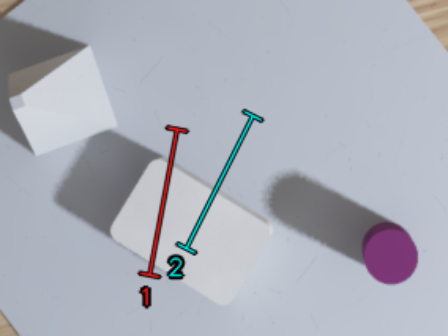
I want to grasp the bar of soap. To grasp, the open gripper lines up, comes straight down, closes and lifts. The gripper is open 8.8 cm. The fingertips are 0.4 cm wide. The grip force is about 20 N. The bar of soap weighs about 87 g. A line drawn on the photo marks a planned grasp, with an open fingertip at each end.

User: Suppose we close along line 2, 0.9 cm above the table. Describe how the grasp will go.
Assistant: A finger hits the bar of soap on the way in.
